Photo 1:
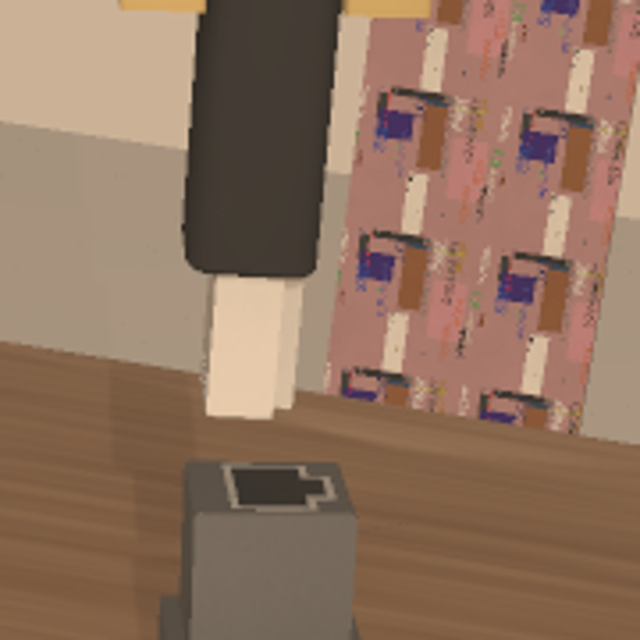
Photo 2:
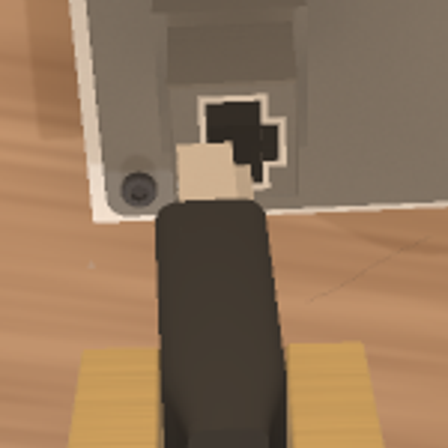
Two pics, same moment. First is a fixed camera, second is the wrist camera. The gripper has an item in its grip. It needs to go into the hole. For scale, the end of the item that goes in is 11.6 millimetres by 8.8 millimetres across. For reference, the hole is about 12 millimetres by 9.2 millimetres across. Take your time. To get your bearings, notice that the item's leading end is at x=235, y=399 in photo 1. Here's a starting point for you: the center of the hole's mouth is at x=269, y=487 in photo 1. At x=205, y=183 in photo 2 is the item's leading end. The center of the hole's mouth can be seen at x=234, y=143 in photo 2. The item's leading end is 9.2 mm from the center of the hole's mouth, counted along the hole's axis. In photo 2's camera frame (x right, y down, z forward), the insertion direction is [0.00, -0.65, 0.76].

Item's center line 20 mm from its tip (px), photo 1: x=251, y=205
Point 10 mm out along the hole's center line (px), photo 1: x=273, y=392
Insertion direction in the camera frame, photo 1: [-0.04, 0.91, 0.41]
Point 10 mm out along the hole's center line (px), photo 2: x=236, y=186
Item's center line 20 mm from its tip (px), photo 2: x=213, y=281
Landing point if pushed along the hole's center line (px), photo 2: x=204, y=144
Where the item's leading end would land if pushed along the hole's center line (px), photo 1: x=232, y=486
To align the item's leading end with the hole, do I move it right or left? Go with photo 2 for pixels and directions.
Right
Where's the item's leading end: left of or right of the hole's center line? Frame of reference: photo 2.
Left
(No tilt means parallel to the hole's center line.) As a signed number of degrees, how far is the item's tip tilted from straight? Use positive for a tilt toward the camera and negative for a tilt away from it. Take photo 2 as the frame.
+2°
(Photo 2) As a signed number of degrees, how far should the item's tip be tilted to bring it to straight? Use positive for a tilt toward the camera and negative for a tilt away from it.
-2°
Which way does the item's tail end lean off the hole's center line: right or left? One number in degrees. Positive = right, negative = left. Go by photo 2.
2
